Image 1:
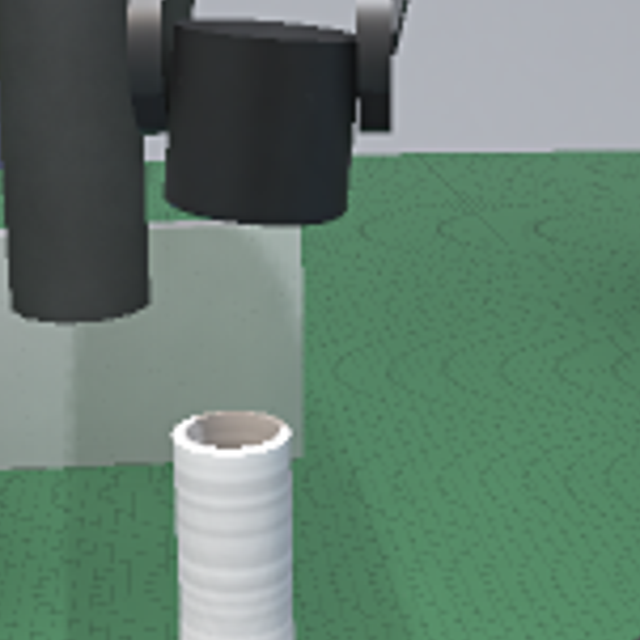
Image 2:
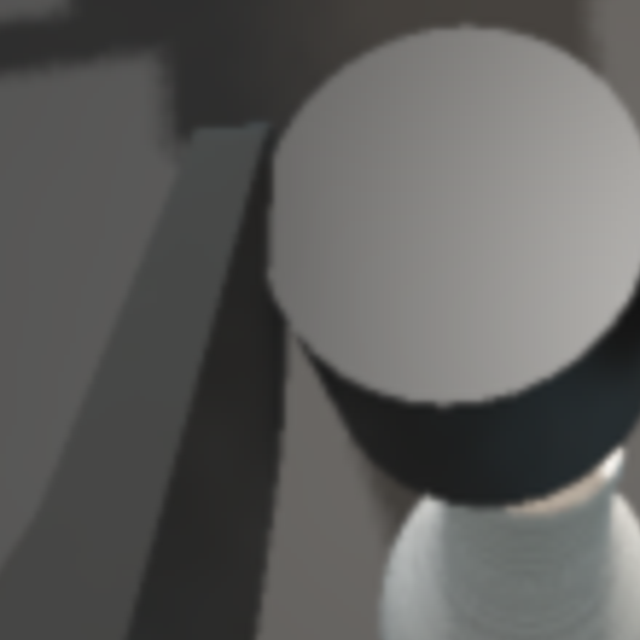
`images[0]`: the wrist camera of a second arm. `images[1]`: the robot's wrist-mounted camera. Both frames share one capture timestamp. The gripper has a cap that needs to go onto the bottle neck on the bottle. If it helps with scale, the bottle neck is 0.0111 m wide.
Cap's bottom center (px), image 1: (254, 205)
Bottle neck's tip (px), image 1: (231, 430)
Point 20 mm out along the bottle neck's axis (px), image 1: (225, 221)
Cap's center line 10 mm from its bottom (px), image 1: (263, 96)
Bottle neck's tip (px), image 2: (533, 416)
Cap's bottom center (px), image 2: (493, 333)
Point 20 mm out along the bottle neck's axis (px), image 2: (540, 292)
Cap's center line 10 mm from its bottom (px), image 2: (471, 257)
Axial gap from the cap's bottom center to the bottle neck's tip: 21 mm
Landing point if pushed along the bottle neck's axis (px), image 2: (492, 459)
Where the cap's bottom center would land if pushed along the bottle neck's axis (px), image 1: (259, 421)

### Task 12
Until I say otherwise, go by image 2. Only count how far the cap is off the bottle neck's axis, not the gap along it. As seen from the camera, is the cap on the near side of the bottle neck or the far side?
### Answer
near

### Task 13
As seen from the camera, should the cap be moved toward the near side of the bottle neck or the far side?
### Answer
far

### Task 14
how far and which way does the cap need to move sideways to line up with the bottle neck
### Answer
2 mm right

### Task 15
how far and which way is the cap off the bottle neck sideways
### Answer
2 mm left

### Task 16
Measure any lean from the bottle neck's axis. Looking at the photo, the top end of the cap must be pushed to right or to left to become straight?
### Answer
right

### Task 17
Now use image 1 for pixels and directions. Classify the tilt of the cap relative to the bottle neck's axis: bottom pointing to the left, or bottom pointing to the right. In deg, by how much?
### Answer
5.7 degrees left

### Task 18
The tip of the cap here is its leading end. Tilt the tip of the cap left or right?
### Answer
Right
